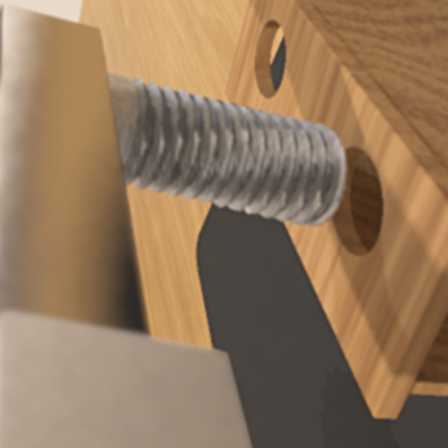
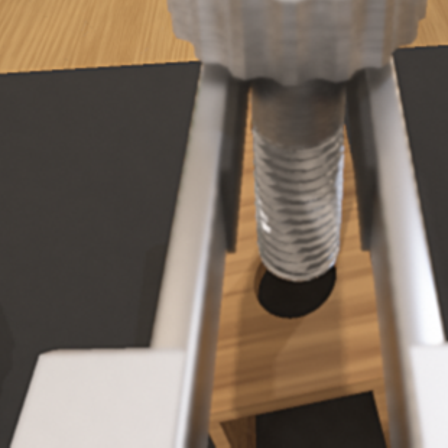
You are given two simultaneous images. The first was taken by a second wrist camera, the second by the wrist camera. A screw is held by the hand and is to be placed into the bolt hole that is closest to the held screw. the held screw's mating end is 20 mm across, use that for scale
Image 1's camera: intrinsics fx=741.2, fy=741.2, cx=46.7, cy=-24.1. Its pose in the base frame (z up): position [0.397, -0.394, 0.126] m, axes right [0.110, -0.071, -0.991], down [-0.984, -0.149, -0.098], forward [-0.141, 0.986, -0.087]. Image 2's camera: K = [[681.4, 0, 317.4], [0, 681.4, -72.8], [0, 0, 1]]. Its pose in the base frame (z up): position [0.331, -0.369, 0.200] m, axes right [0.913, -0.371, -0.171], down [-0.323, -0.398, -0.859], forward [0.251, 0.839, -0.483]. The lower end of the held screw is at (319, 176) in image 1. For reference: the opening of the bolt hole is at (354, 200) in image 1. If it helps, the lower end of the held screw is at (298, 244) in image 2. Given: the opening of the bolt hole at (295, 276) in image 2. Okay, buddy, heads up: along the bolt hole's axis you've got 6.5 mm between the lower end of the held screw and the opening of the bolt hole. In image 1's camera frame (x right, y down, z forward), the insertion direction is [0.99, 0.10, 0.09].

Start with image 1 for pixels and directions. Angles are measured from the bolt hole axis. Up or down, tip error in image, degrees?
Down 8°

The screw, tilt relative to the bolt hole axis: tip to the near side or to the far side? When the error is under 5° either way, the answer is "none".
Far side

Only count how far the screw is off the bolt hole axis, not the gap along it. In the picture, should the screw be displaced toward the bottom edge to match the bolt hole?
Yes

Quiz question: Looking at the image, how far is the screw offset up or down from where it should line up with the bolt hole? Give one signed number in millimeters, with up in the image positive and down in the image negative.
+4.0 mm

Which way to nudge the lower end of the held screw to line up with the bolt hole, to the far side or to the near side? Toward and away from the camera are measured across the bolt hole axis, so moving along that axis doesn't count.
Near side

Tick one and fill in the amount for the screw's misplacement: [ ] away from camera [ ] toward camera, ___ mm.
Away from camera, 1.3 mm
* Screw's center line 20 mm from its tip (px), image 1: (225, 154)
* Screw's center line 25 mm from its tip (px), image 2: (298, 171)
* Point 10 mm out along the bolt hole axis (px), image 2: (287, 250)
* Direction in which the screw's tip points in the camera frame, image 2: [-0.01, 0.87, 0.48]
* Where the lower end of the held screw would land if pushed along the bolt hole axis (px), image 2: (303, 261)
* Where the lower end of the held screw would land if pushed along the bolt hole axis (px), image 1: (350, 178)

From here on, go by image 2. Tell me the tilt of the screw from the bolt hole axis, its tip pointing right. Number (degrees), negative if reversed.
-10

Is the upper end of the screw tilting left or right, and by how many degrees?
Right, 10 degrees
